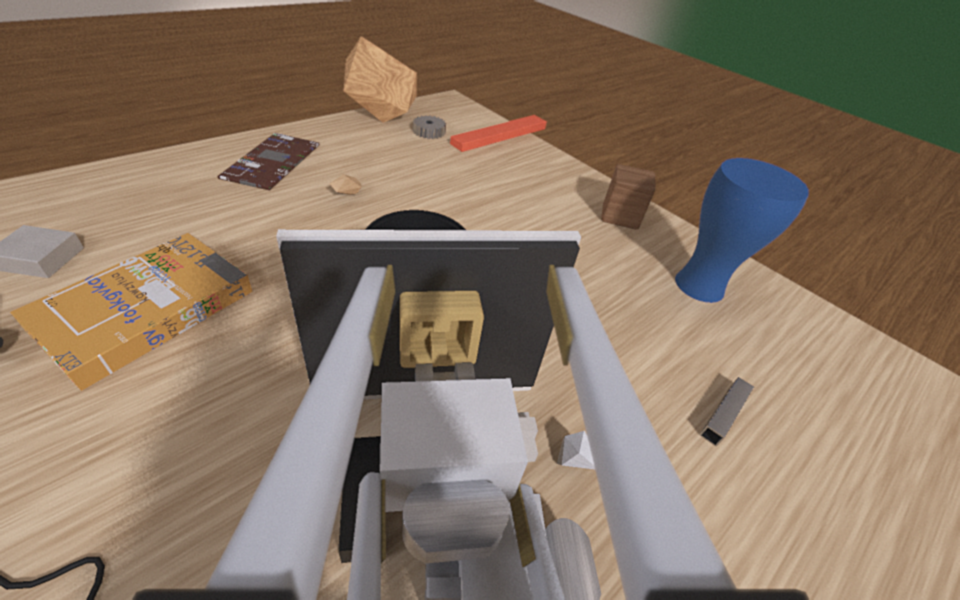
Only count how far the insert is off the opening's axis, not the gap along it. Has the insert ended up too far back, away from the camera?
Yes
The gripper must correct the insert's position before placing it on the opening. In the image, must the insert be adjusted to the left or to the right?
To the right
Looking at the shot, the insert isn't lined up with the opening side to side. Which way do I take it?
Right
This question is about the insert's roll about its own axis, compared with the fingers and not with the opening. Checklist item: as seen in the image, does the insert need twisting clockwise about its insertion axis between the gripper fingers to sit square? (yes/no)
Yes
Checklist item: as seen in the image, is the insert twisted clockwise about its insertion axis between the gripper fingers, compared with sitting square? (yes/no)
No
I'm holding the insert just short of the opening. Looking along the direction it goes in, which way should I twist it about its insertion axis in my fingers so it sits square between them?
Clockwise
